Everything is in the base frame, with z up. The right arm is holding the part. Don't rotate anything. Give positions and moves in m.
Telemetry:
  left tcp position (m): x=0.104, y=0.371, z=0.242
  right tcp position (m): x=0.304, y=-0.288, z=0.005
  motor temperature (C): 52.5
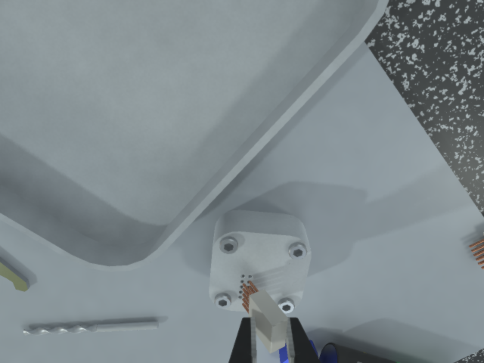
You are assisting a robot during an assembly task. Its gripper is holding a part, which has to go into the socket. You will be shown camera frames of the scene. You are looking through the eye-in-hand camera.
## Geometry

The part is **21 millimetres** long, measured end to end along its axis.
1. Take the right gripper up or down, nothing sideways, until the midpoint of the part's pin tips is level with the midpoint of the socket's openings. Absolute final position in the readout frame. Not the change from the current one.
x=0.304, y=-0.288, z=0.004
